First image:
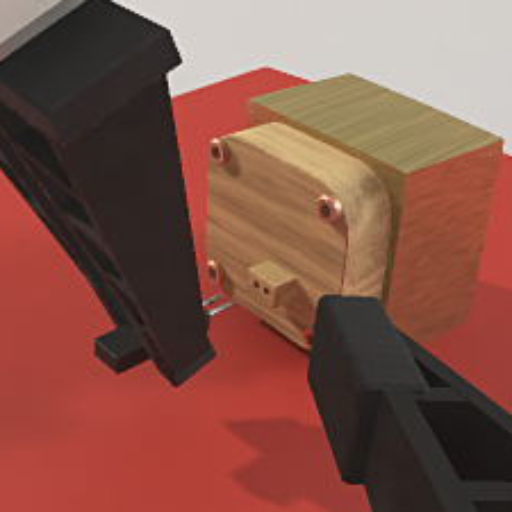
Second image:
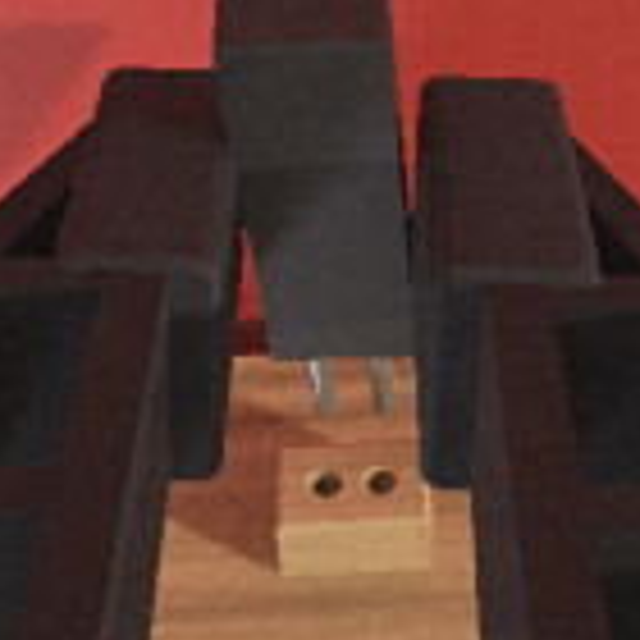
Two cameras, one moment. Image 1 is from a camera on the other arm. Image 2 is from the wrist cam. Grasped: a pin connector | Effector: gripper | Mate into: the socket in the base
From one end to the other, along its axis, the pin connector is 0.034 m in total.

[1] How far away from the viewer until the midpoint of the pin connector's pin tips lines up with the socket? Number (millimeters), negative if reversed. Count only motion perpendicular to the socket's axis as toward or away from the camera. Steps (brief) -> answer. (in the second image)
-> The second image: leading end at (356, 406), socket at (352, 482)
The first image: leading end at (226, 299), socket at (261, 288)
Let g be the gap along the axis, d the offset away from the second image's camera, and s the offset to the right in the second image
s ≈ 0.4 mm
In the second image it looks 4.5 mm out along the axis: 0.5 g + 0.87 d = 4.5
In the first image it looks 8.2 mm out along the axis: 0.81 g + 0.39 d + 0.43 s = 8.2
Solving: g = 10.3 mm, d = -0.7 mm
=> 0.7
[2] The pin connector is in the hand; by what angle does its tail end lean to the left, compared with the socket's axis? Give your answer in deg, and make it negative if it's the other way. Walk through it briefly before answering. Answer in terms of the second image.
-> Leading end at (356, 406)
30 mm back along its center line: (309, 74)
If it were straight, that would be at (343, 70)
The difference has a component of 33.8 px to the left
At about 21.2 px/mm, that's 33.8 / 21.2 = 1.6 mm
Its tail end leans asin(1.6 / 30) = 3° that way, so its leading end points to the right
=> 3
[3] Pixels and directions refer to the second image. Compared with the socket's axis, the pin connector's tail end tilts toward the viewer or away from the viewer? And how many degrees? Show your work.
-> Leading end at (356, 406)
30 mm back along its center line: (309, 74)
If it were straight, that would be at (343, 70)
The difference has a component of 1.5 px toward the viewer
At about 15.85 px/mm, that's 1.5 / 15.85 = 0.1 mm
Its tail end leans asin(0.1 / 30) = 0° that way
=> 0 degrees
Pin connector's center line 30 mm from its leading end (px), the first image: (122, 349)
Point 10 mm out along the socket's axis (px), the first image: (228, 302)
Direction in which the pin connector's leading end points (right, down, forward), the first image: [0.81, -0.40, 0.43]
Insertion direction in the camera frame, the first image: [0.84, -0.37, 0.40]
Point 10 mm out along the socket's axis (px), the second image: (348, 399)
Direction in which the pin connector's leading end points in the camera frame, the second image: [0.10, 0.56, 0.82]
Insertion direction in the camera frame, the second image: [0.05, 0.57, 0.82]
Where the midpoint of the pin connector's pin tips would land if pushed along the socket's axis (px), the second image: (359, 490)
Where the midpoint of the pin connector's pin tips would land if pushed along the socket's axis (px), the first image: (260, 285)
